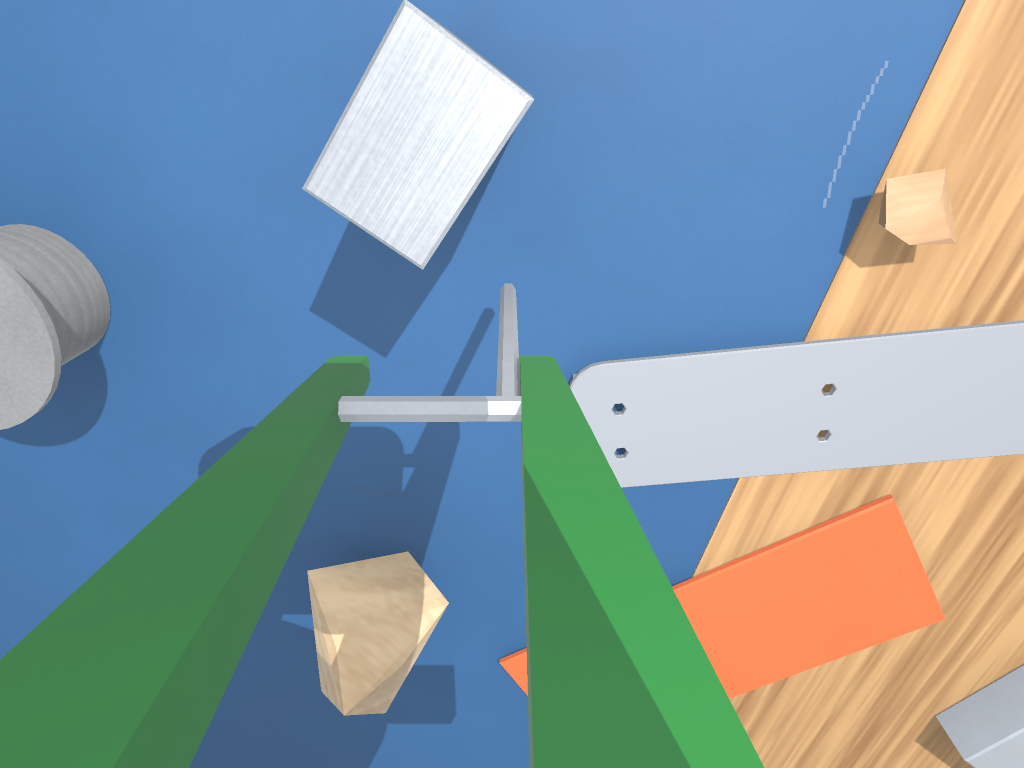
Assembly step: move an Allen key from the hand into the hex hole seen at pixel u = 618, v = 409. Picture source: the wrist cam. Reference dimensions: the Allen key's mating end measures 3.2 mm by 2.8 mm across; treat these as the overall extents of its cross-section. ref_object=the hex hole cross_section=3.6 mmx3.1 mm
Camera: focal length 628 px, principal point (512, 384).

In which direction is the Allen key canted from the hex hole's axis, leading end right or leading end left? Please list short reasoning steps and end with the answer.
Leading end at (508, 289)
50 mm back along its center line: (508, 379)
If it were straight, that would be at (498, 392)
The difference has a component of 12.4 px right
At about 7.09 px/mm, that's 12.4 / 7.09 = 1.7 mm
Its tail end leans asin(1.7 / 50) = 2° that way, so its leading end points left
=> Left
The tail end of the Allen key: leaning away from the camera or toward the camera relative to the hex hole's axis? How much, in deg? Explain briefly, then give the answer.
If it were straight, the Allen key would be seen about 17° from end-on
It's seen about 14° from end-on
Its tail end leans 17 - 14 = 3° toward the camera, so its leading end points away from the camera
=> Toward, 3 deg
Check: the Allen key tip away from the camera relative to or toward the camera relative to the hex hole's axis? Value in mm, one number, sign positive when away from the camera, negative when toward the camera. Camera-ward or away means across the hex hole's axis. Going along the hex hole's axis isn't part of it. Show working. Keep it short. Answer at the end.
Leading end at (508, 289), hex hole at (618, 409)
Gap along the axis ≈ 10.6 mm
Pushed straight in, it lands at (509, 276)
Its miss has a component of 148.4 px toward the camera
Scale that way ≈ 3.88 px/mm
Offset = 148.4 / 3.88 = 38.2 mm
=> -38.2
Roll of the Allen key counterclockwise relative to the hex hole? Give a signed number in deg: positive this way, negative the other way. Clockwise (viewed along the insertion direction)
-7
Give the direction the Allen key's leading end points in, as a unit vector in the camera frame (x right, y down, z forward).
[-0.01, -0.39, 0.92]
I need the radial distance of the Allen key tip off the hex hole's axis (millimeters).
43.6 mm
